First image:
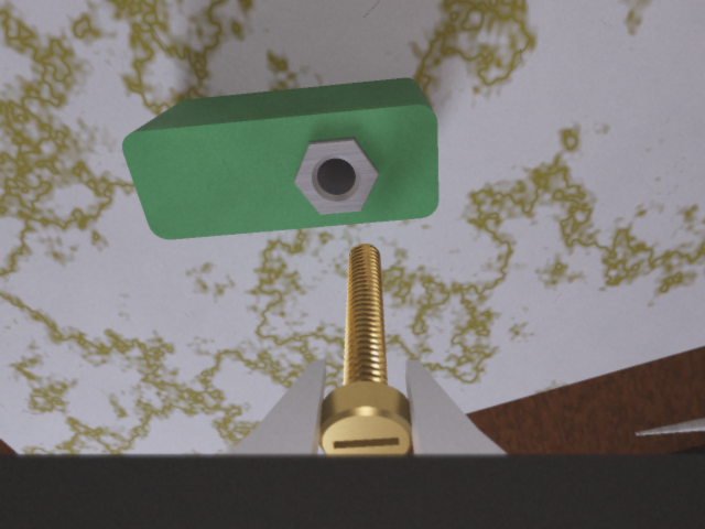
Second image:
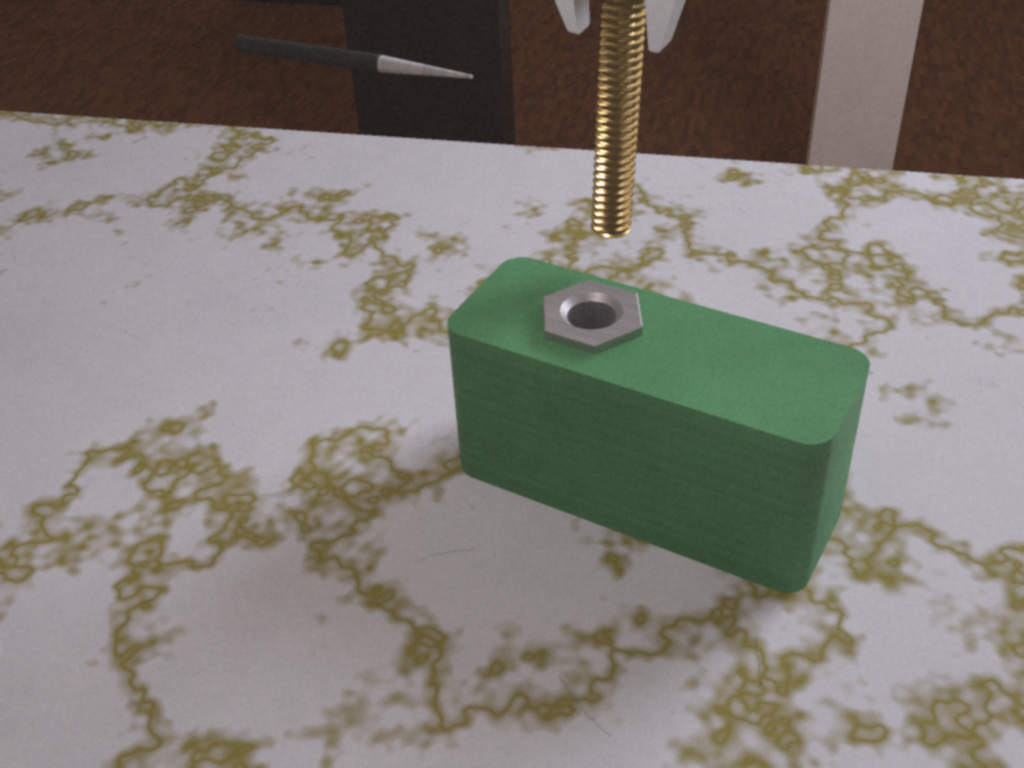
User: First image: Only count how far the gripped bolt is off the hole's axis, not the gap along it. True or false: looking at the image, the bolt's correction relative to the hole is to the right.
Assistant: False
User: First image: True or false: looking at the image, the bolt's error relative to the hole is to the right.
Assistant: True
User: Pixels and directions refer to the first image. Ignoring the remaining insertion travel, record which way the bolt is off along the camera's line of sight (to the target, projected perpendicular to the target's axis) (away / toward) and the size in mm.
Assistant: Away, 21.7 mm
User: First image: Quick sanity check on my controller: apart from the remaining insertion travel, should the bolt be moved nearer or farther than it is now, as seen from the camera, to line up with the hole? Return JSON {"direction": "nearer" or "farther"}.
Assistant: {"direction": "nearer"}
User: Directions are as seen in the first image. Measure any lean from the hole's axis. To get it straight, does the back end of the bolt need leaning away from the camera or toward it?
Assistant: Toward the camera
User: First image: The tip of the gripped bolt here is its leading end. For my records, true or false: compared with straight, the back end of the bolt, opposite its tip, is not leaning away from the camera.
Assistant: False
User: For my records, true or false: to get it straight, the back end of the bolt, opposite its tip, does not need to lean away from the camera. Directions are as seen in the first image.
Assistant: True
